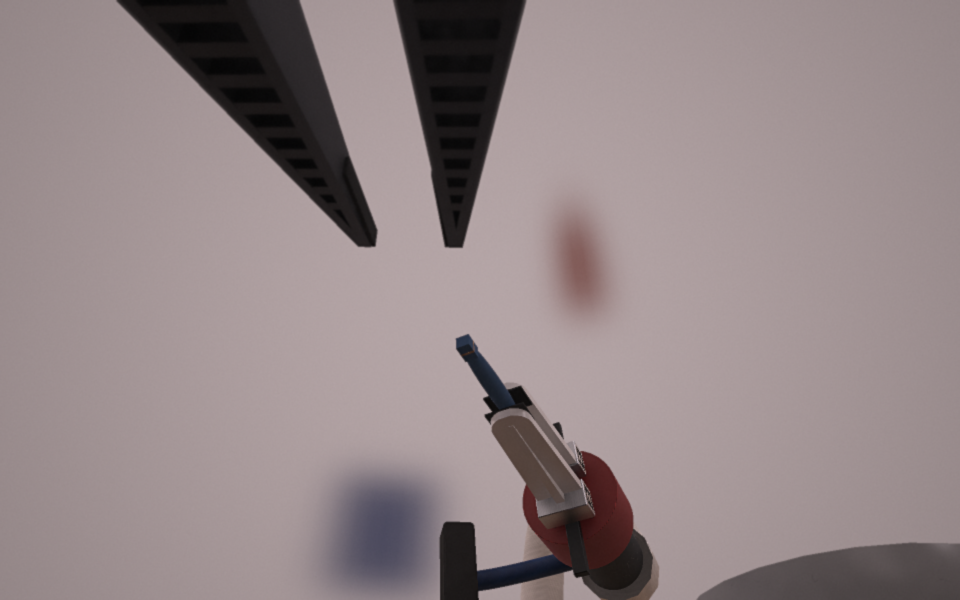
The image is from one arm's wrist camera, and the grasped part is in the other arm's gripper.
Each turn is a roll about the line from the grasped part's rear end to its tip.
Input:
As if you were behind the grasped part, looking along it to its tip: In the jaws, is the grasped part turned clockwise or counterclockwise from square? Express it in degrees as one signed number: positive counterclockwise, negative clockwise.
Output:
0
